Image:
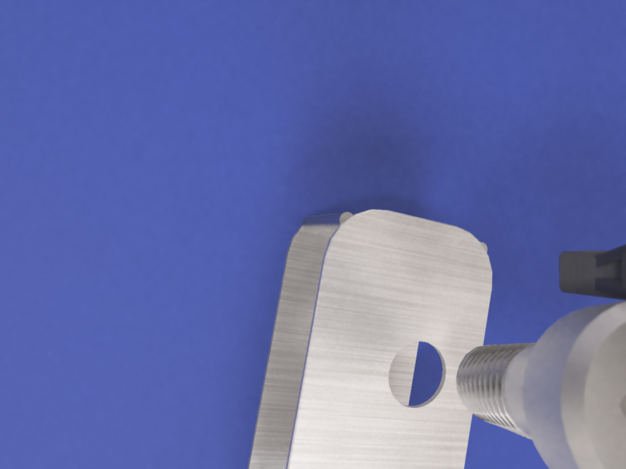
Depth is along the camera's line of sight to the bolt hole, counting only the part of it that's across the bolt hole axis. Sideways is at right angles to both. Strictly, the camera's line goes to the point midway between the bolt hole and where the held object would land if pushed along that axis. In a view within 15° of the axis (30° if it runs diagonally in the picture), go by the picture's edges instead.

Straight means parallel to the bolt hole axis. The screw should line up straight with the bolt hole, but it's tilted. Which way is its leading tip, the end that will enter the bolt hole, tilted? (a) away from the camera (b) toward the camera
a
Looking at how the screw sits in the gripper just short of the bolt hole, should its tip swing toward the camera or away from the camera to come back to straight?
Its tip should swing 23° toward the camera.
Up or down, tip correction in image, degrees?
Up 5°
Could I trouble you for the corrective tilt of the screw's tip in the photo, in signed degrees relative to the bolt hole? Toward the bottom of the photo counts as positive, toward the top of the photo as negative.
-5°
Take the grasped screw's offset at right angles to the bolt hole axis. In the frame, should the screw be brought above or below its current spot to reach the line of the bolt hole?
Below
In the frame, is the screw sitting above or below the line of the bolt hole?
Above
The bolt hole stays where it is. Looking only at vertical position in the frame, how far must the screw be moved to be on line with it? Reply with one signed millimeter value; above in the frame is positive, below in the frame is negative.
-6.7 mm
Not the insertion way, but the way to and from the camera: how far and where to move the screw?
4.1 mm closer to the camera
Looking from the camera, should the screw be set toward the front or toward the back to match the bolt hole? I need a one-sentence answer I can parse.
It should be set toward the front.
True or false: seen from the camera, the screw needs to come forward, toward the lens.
True
